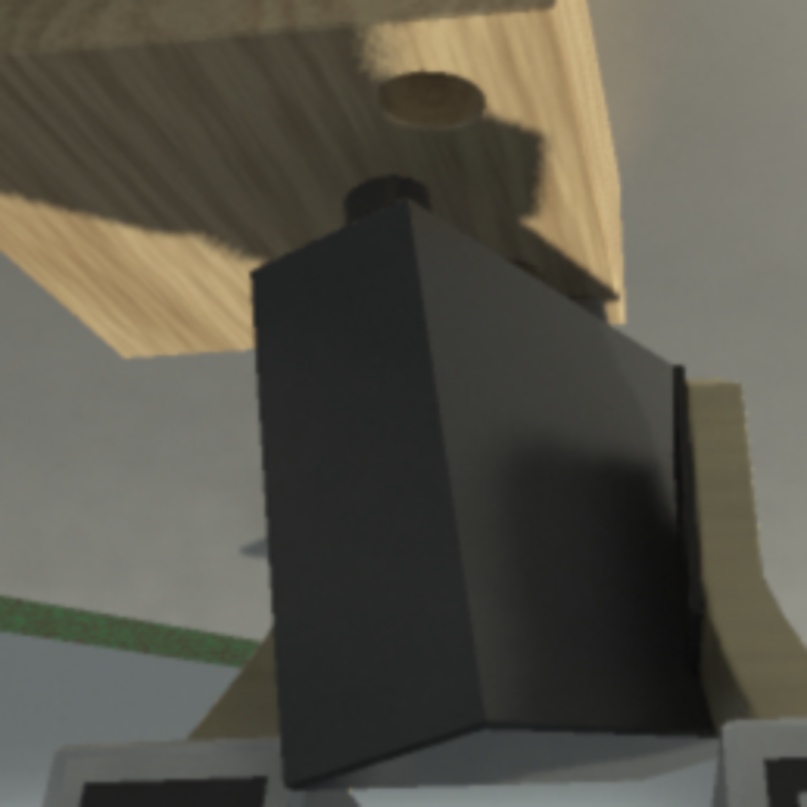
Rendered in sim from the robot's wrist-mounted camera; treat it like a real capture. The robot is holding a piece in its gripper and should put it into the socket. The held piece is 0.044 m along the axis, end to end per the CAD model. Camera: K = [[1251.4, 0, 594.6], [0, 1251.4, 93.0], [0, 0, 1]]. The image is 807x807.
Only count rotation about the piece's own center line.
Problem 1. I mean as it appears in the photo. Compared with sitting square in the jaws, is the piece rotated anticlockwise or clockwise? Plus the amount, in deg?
25 degrees anticlockwise
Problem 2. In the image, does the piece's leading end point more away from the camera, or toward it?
Away
